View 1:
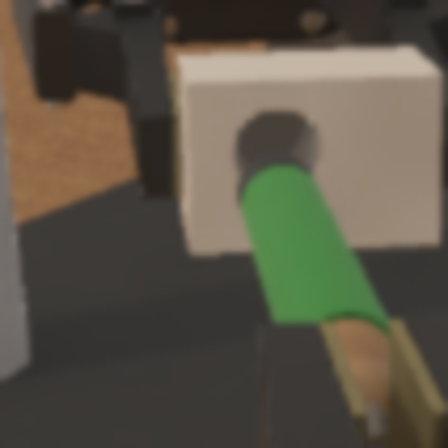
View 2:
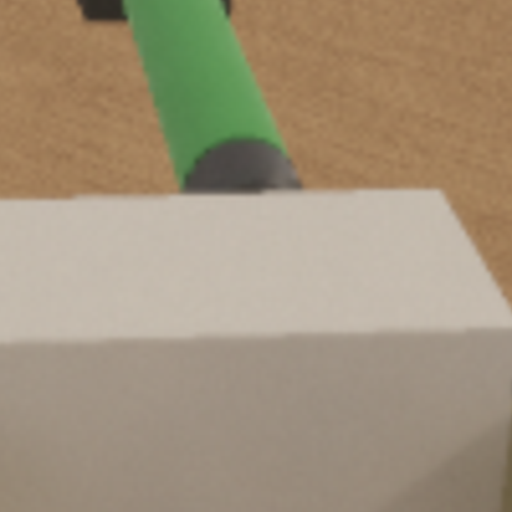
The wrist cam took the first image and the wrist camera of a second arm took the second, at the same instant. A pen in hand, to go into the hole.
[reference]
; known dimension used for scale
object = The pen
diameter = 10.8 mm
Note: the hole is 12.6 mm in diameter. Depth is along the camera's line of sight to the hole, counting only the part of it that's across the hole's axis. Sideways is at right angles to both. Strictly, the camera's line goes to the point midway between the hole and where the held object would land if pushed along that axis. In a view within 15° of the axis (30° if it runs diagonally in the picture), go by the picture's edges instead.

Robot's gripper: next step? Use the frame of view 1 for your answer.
Shift the pen 2.1 mm right and 1.1 mm toward the top of the picture. Then guide it straight in.
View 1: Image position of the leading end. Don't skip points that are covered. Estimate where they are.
(275, 190)
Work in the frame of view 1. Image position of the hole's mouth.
(277, 151)
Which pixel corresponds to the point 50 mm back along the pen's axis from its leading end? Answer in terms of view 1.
(322, 304)
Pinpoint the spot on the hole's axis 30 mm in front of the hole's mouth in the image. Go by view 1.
(300, 203)
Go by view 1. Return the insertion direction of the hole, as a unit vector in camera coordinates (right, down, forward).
[-0.04, -0.25, 0.97]
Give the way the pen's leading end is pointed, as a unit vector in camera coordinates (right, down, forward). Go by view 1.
[-0.04, -0.25, 0.97]
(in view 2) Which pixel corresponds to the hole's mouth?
(263, 312)
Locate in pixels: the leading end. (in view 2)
(254, 227)
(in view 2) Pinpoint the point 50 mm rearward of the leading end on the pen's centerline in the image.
(185, 43)
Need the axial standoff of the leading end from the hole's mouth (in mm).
18.8 mm
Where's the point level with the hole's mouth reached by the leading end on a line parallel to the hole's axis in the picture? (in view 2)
(289, 322)
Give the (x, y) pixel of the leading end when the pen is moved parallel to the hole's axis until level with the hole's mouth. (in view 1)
(263, 159)
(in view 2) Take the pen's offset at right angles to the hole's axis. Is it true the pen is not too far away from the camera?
No
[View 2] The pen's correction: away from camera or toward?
Toward the camera.
